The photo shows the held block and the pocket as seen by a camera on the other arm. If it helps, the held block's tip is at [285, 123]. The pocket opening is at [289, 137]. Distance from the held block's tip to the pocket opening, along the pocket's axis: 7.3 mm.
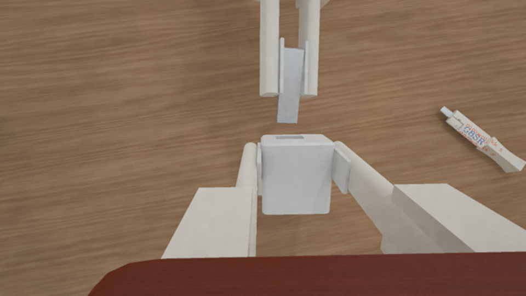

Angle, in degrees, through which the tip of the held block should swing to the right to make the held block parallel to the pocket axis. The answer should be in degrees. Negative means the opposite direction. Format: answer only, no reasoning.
4
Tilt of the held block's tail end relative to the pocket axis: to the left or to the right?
Right
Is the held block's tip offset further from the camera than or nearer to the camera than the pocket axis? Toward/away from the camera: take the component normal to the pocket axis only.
Further
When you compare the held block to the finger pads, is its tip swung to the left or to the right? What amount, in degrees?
0°
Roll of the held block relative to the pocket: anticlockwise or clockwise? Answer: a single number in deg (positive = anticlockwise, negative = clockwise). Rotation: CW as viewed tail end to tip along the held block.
8
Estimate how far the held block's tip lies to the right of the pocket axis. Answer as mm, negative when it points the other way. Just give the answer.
-2.8
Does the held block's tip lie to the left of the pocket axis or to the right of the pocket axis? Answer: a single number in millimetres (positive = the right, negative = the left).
-2.8
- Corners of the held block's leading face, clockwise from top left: [276, 122], [293, 122], [295, 123], [277, 123]
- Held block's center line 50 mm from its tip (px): [292, 49]
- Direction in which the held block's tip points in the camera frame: [-0.06, 0.96, 0.26]
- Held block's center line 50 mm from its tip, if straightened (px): [287, 49]
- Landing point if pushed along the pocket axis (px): [285, 132]
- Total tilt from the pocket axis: 4°
